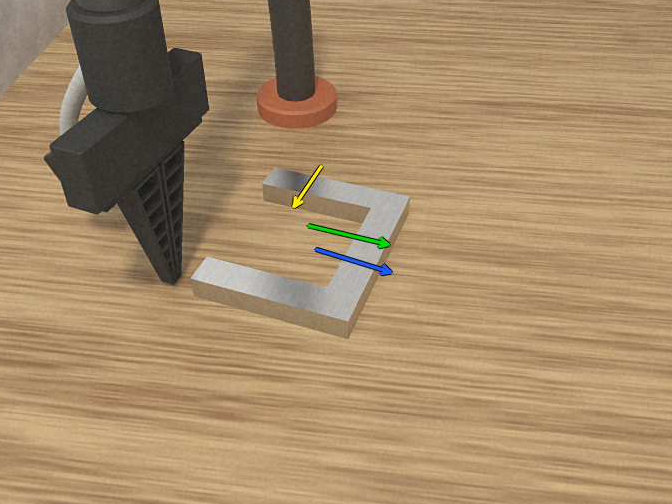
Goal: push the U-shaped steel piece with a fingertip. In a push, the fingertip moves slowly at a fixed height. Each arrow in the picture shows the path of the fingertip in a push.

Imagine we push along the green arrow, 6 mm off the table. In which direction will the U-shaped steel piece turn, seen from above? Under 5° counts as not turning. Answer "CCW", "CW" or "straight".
CW
